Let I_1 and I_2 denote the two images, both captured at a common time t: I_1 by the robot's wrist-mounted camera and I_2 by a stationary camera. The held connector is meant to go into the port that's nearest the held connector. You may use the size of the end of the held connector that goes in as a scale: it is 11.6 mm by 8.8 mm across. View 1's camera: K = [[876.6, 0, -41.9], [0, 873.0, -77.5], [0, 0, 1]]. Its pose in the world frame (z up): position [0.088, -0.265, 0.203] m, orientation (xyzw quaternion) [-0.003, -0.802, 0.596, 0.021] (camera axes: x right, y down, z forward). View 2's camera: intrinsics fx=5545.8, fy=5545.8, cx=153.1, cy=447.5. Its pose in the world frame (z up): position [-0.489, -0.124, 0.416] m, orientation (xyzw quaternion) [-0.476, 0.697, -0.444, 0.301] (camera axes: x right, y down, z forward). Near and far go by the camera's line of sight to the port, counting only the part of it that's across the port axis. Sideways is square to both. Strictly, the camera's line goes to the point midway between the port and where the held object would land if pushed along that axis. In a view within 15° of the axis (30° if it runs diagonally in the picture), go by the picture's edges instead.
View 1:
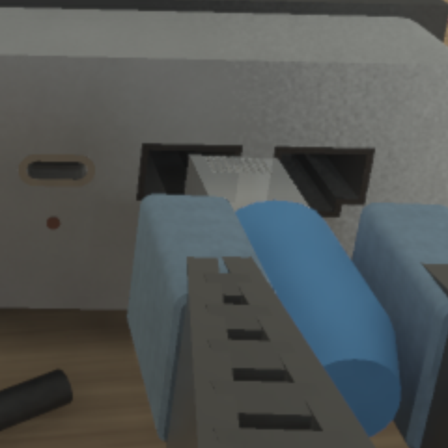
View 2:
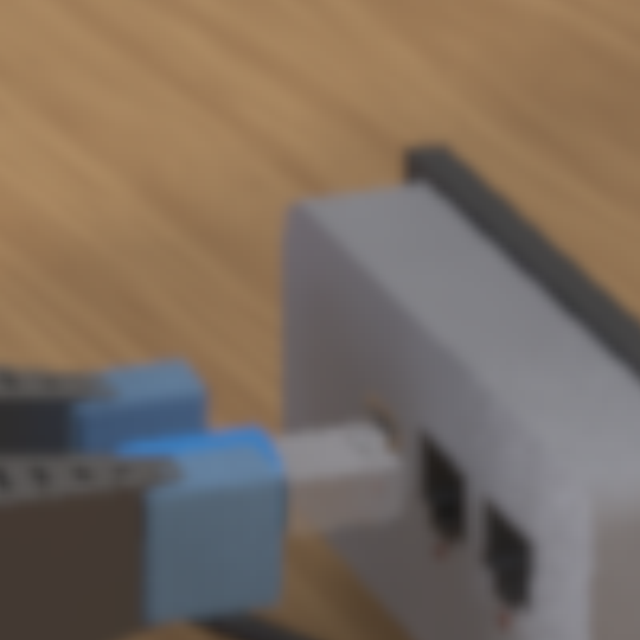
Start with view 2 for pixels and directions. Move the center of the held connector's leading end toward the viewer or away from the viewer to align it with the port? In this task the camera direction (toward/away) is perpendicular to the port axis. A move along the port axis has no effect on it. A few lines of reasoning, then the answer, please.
View 2: tip at [387, 469], port at [443, 486]
View 1: tip at [229, 177], port at [188, 173]
Let g be the gap along the axis, d the offset away from view 2's camera, and s the offset downward in view 2
s ≈ -3.0 mm
In view 2 it looks 6.2 mm out along the axis: 0.93 g + 0.36 d = 6.2
In view 1 it looks 4.6 mm across the axis (right is positive): -1.0 d = 4.6
Solving: g = 8.4 mm, d = -4.6 mm
Answer: Away
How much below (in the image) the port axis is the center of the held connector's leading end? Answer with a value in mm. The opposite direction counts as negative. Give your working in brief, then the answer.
Tip at [387, 469], port at [443, 486]
Gap along the axis ≈ 8.4 mm
Pushed straight in, it lands at [453, 459]
Its miss has a component of 25.5 px toward the top of the picture
Scale that way ≈ 8.49 px/mm
Offset = 25.5 / 8.49 = 3.0 mm
Answer: -3.0
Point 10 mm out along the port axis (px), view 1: [208, 215]
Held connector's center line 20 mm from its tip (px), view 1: [283, 279]
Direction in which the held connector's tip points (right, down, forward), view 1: [0.00, -0.28, 0.96]
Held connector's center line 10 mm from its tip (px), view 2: [307, 481]
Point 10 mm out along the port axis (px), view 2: [365, 498]
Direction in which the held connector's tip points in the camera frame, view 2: [0.94, -0.14, 0.31]
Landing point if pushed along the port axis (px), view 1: [211, 144]
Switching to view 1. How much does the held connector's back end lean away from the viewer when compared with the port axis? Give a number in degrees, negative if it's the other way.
0
